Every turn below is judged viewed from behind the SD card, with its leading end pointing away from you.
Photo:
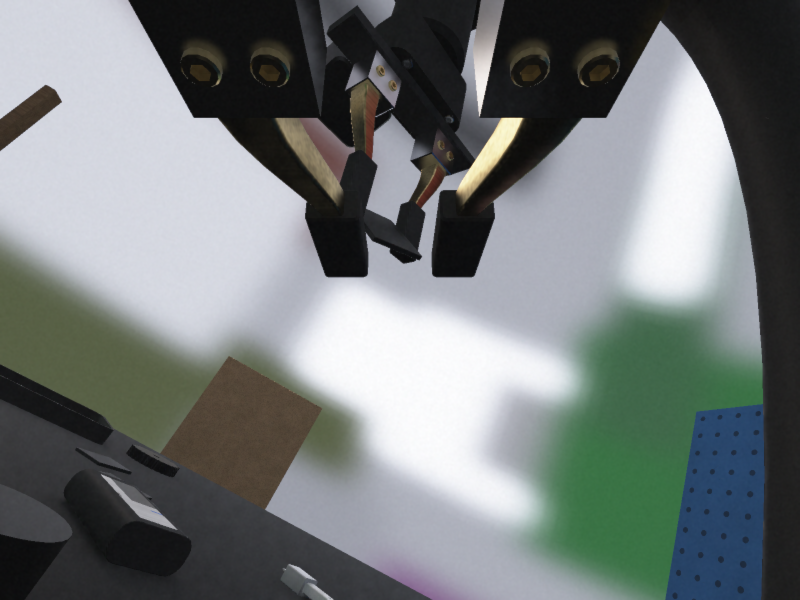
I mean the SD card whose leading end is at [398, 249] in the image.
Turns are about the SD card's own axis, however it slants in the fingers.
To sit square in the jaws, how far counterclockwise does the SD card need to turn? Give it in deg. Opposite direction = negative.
+14
